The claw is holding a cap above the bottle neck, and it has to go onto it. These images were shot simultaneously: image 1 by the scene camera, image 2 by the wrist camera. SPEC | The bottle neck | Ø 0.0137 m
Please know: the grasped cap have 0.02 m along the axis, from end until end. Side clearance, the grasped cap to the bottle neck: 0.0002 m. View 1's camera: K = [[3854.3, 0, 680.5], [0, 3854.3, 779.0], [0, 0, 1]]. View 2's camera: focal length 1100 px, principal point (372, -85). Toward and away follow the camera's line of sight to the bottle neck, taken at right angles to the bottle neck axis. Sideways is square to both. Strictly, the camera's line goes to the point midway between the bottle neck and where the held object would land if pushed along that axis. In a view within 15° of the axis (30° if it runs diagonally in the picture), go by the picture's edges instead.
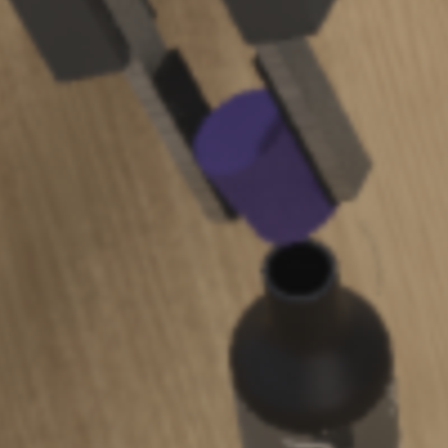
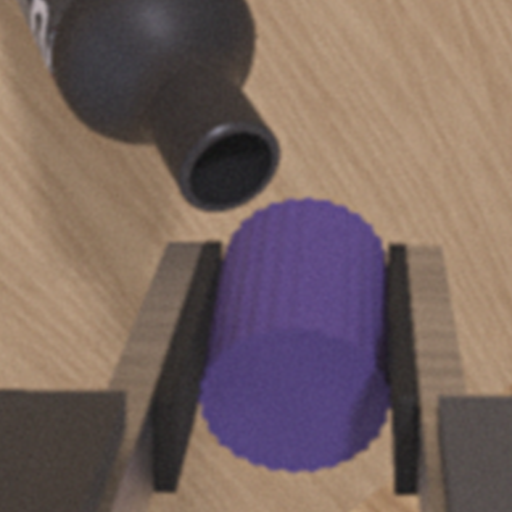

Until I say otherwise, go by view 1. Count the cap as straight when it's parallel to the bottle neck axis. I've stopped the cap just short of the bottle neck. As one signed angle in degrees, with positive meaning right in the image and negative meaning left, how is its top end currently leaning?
-25°

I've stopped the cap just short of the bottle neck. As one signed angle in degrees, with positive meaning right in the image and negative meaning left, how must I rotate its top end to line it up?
25°

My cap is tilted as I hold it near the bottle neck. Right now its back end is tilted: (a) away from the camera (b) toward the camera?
a

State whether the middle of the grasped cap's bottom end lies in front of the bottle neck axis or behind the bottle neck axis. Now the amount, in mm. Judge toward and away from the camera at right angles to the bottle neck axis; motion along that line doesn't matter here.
0.7 mm behind
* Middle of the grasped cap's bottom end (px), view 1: (298, 202)
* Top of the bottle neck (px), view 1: (299, 268)
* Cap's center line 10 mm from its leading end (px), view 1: (269, 166)
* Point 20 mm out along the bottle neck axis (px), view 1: (291, 207)
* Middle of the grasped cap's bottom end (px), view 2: (305, 264)
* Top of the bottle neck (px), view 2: (231, 169)
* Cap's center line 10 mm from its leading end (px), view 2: (300, 329)
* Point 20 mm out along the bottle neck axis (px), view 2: (297, 274)
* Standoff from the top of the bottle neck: 20.1 mm
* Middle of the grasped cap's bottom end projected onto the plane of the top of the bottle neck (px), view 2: (239, 160)
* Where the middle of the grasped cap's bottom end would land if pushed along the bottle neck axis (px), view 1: (306, 264)

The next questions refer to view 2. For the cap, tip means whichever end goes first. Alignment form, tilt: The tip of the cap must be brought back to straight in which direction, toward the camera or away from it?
The tip must be brought back 16° toward the camera.

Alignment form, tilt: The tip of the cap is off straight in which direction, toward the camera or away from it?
The tip is off straight by 16° away from the camera.
